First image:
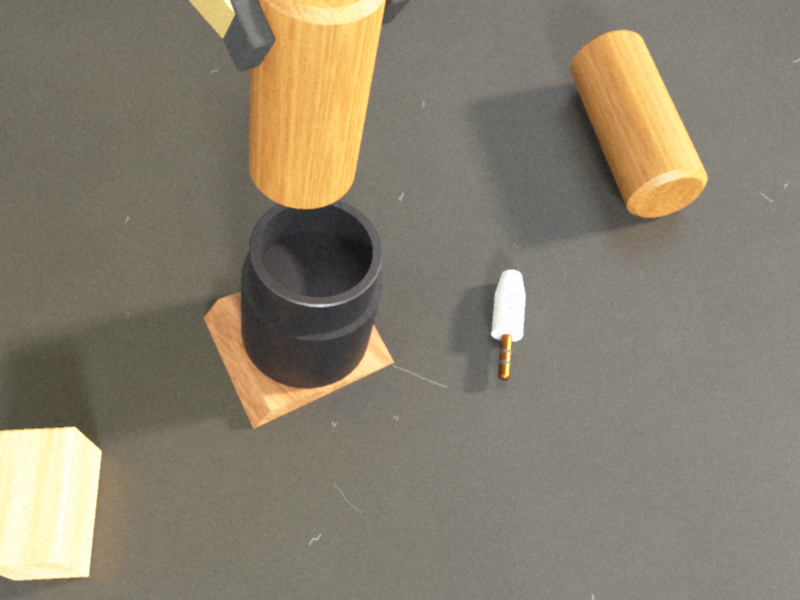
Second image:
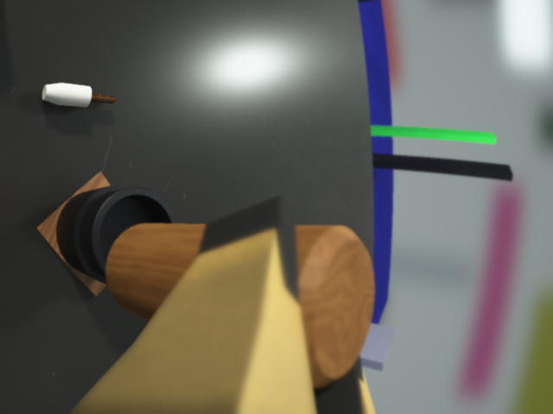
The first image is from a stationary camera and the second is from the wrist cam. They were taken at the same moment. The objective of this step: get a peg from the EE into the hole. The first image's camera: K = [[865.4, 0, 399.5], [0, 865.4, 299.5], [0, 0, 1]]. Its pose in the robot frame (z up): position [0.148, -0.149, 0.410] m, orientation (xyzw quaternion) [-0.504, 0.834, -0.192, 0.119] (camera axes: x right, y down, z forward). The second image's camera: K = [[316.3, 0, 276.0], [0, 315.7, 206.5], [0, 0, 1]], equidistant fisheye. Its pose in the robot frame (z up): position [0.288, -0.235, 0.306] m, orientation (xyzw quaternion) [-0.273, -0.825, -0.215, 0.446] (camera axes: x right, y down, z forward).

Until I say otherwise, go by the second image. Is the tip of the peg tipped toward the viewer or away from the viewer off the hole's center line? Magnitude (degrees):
0 deg

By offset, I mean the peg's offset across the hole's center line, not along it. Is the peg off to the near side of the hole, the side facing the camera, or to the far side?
near

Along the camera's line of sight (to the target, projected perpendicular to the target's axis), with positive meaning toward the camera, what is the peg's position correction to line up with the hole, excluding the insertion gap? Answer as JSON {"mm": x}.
{"mm": -6.3}
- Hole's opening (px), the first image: [316, 248]
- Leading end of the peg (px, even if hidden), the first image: [301, 171]
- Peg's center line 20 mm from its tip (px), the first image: [307, 114]
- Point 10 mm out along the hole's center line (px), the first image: [319, 225]
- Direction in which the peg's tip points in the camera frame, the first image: [-0.16, 0.51, 0.85]
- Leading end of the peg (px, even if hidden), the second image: [144, 269]
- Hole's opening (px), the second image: [138, 237]
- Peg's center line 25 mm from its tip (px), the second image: [200, 282]
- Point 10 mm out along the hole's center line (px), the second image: [153, 239]
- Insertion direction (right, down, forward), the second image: [-0.79, 0.03, 0.61]
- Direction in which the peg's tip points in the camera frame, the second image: [-0.80, 0.03, 0.61]
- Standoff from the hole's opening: 18.3 mm
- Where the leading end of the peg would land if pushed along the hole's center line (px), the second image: [118, 261]
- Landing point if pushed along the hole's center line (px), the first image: [297, 215]

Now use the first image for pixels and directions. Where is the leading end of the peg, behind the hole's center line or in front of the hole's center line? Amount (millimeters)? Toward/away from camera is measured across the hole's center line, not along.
Behind, 9.4 mm

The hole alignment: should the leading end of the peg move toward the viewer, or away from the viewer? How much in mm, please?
Toward, 9.4 mm
